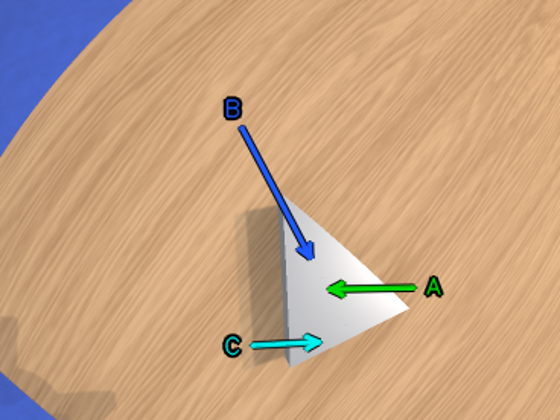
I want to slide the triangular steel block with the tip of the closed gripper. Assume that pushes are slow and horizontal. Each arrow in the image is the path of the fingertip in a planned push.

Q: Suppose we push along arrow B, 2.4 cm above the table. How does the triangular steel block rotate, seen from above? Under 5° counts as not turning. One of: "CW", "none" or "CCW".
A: none
